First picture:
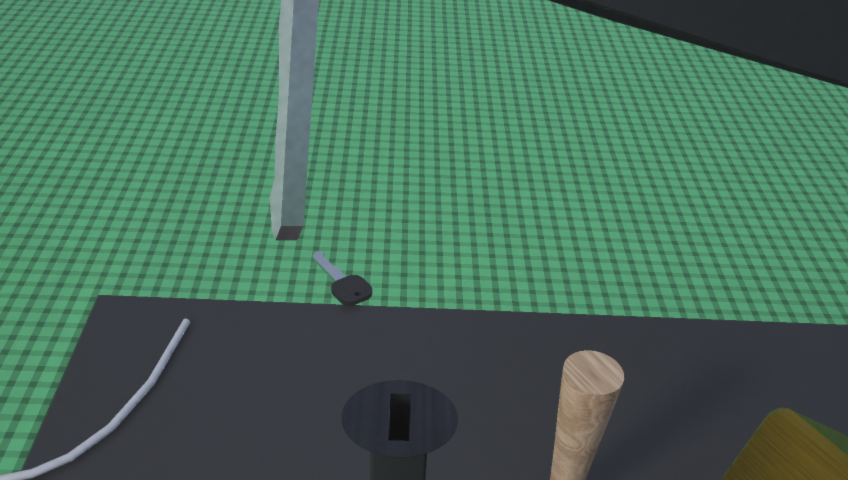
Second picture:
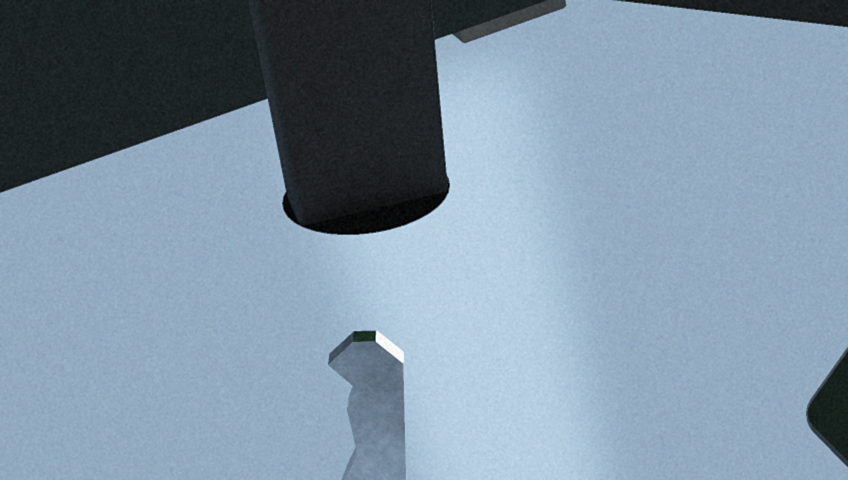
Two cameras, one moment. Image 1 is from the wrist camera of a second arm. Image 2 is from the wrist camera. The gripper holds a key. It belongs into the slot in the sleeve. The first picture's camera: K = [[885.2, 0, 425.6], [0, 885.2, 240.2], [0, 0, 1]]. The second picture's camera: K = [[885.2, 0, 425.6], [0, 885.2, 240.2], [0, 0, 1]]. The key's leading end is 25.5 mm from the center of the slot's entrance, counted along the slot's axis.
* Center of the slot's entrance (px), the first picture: (399, 416)
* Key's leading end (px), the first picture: (284, 235)
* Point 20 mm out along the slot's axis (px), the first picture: (404, 281)
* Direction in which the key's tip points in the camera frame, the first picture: [-0.12, 0.92, 0.38]
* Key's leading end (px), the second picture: (364, 336)
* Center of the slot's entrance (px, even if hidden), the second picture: (366, 190)
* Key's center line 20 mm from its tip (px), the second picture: (371, 474)
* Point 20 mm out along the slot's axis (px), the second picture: (391, 368)
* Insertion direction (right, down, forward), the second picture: [-0.09, -0.85, -0.52]
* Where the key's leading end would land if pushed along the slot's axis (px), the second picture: (332, 133)
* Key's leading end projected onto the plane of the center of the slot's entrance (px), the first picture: (291, 413)
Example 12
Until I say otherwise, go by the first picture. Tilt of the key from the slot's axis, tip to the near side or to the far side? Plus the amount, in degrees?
Near side, 6 degrees
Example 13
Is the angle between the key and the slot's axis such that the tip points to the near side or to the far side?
Near side
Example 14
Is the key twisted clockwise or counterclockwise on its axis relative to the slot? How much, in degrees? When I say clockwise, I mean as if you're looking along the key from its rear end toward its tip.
Counterclockwise, 16 degrees
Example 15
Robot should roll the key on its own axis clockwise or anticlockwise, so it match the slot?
clockwise
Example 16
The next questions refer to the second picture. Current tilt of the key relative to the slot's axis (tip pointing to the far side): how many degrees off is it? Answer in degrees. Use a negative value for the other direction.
+5
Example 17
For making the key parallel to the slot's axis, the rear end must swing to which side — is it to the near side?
No
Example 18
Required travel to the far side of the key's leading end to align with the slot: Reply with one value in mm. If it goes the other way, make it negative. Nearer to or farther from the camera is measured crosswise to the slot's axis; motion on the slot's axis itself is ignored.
-13.4
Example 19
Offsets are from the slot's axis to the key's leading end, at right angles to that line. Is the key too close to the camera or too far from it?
Too far
